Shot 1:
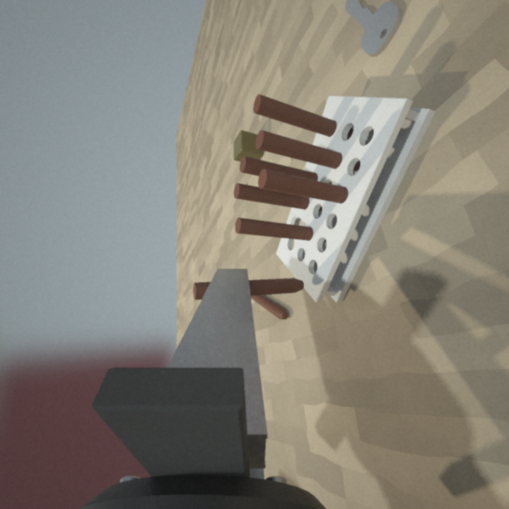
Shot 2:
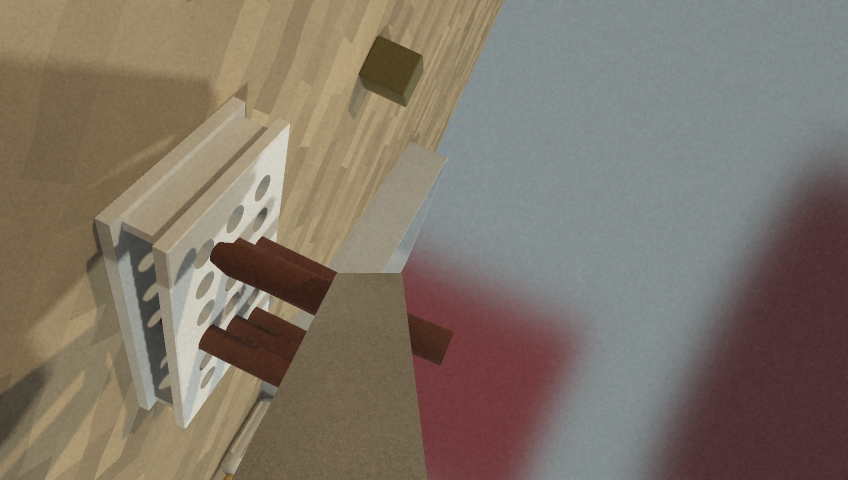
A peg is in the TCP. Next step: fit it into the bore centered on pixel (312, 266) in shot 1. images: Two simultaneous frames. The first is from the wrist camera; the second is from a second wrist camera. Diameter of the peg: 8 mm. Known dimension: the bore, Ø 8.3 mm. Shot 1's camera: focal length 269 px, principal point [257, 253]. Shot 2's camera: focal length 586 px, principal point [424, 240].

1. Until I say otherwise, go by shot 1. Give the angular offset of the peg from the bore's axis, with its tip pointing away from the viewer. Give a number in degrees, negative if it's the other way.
-3
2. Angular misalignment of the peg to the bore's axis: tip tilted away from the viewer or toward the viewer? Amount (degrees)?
Toward, 3°
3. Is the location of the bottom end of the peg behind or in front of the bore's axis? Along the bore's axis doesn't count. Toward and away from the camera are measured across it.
Behind
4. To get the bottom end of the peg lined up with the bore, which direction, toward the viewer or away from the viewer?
Toward
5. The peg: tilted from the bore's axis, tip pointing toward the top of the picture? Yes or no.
Yes
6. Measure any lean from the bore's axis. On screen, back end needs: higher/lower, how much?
Higher, 4°
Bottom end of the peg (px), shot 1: [301, 284]
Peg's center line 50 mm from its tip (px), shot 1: [210, 290]
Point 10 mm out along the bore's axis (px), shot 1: [297, 266]
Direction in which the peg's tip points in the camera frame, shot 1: [0.92, -0.01, 0.38]
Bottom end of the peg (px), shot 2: [216, 252]
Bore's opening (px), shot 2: [204, 254]
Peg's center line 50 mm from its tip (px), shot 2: [416, 336]
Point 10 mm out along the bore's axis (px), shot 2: [240, 271]
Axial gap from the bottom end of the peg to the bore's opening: 6 mm
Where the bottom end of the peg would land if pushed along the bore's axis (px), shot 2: [193, 241]
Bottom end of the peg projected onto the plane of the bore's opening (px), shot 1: [310, 285]
